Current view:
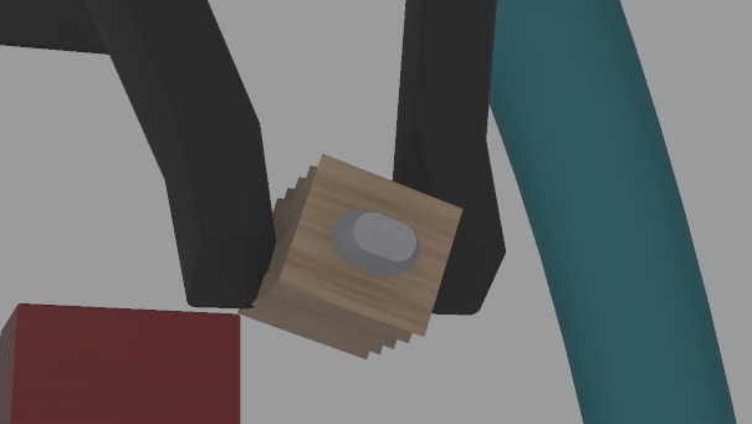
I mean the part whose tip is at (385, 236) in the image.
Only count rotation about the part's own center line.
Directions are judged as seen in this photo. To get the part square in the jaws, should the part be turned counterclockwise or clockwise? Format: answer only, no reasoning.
Counterclockwise

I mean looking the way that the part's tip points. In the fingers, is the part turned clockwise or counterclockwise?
Counterclockwise

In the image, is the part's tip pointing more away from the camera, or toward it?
Toward

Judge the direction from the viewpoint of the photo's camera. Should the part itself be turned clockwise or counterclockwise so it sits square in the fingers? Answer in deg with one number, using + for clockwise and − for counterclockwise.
-18.2

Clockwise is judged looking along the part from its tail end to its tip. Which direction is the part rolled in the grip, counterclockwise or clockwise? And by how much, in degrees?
Counterclockwise, 18.2 degrees
